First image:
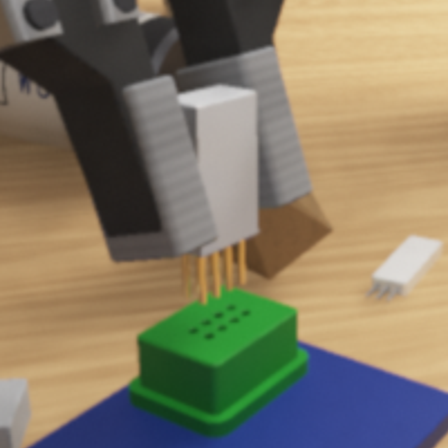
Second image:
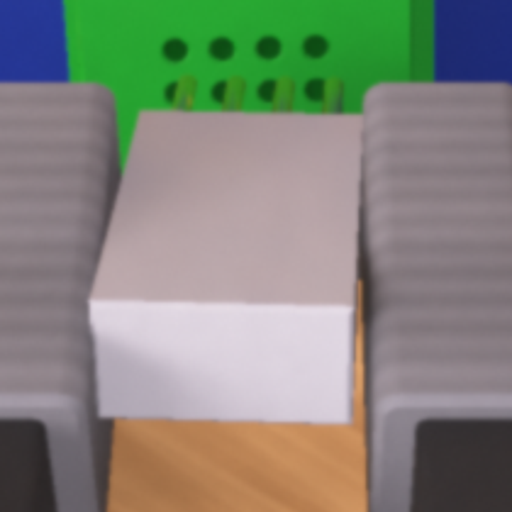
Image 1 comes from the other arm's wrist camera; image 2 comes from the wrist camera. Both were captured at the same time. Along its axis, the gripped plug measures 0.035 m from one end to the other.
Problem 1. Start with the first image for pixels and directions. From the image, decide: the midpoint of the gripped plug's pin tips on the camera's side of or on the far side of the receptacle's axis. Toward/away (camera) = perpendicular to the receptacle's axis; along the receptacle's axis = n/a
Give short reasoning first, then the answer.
The first image: tip at (214, 289), receptacle at (219, 321)
The second image: tip at (261, 106), receptacle at (246, 71)
Let g be the gap along the axis, d the offset away from the first image's camera, and s the offset to the right in the first image
s ≈ -0.7 mm
In the first image it looks 5.5 mm out along the axis: 0.88 g + 0.48 d = 5.5
In the second image it looks 1.2 mm across the axis (right is positive): -0.71 d - 0.7 s = 1.2
Solving: g = 6.8 mm, d = -1.0 mm
Final answer: camera's side
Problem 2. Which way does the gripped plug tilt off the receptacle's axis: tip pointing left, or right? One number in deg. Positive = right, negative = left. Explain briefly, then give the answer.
Tip at (214, 289)
30 mm back along its center line: (209, 123)
If it were straight, that would be at (209, 126)
The difference has a component of 0.1 px right
At about 6.13 px/mm, that's 0.1 / 6.13 = 0.0 mm
Its rear end leans asin(0.0 / 30) = 0° that way
Final answer: 0
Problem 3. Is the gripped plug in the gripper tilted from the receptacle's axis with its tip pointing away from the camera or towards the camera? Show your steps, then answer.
Tip at (214, 289)
30 mm back along its center line: (209, 123)
If it were straight, that would be at (209, 126)
The difference has a component of 3.6 px away from the camera
At about 1.83 px/mm, that's 3.6 / 1.83 = 2.0 mm
Its rear end leans asin(2.0 / 30) = 4° that way, so its tip points towards the camera
Final answer: towards
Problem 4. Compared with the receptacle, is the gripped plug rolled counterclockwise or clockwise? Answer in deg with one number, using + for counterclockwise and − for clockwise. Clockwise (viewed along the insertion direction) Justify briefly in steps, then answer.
Across its tip, its midline runs from (204, 286) to (224, 293)
Matched to the receptacle, that would run from (204, 286) to (225, 292)
So it's rolled about 1° clockwise
Final answer: -1
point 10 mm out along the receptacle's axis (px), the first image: (218, 271)
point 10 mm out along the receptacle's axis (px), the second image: (243, 124)
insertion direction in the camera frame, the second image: [0.00, -0.44, 0.90]
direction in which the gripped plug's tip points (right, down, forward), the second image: [0.05, -0.47, 0.88]
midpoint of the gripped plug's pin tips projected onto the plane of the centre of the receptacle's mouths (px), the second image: (262, 70)
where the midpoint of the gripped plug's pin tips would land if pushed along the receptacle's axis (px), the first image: (215, 323)
